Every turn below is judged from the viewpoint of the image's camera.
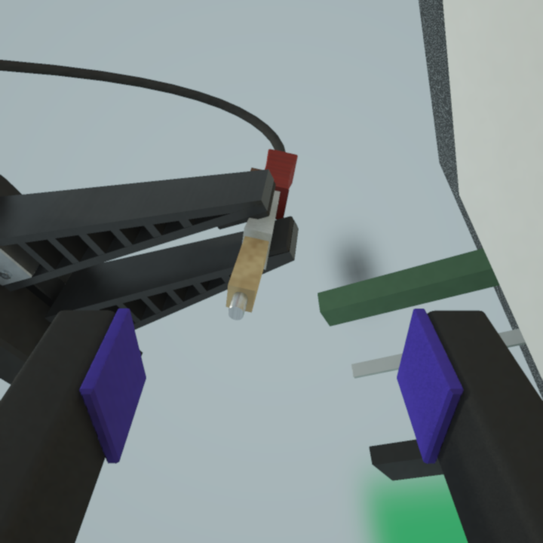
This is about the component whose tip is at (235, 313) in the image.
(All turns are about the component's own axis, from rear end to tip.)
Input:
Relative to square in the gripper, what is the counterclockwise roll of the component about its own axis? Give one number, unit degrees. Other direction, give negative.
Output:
-32

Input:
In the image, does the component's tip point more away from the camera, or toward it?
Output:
Toward

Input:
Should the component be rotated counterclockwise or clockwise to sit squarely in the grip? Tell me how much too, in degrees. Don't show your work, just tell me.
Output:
Counterclockwise, 32 deg
